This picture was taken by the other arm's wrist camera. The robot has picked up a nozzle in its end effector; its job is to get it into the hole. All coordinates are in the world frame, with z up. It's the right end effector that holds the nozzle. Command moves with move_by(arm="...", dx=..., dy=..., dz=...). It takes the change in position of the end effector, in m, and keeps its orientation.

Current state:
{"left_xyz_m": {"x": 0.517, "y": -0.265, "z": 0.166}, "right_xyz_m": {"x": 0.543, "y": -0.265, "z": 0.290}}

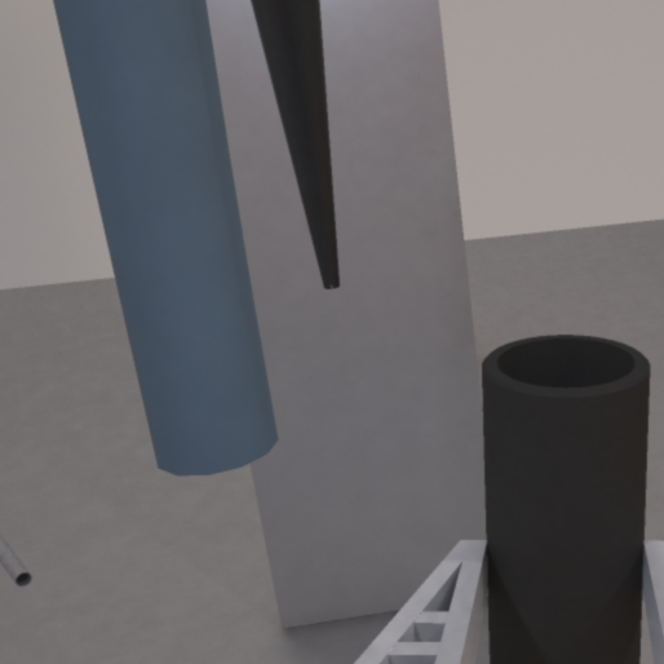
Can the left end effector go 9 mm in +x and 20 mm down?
move_by(arm="left", dx=0.009, dy=0.000, dz=-0.020)
